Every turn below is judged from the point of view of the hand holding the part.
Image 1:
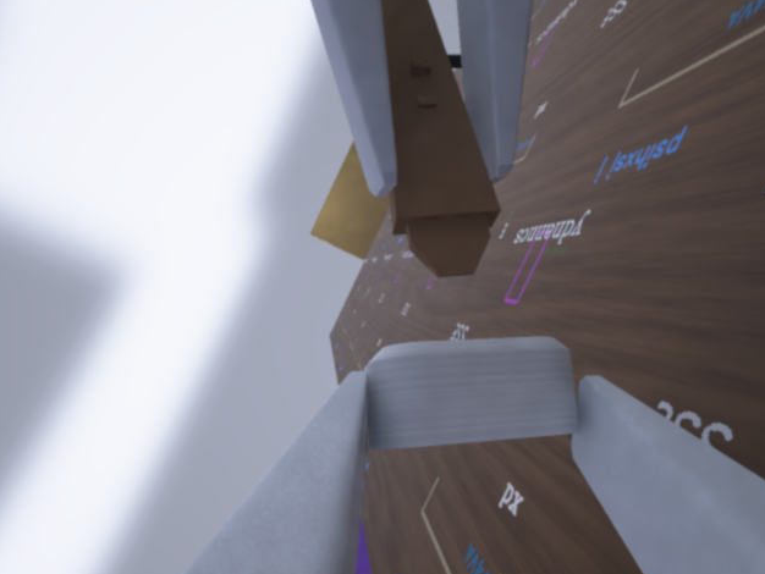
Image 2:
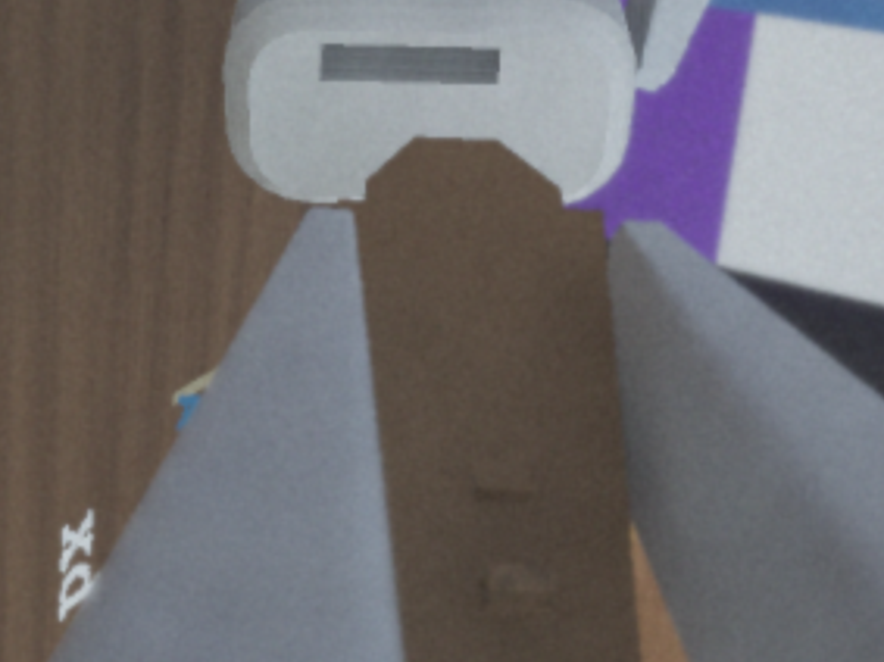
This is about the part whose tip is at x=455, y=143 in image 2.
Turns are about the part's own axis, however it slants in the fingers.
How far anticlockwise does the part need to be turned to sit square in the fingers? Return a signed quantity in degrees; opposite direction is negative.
0
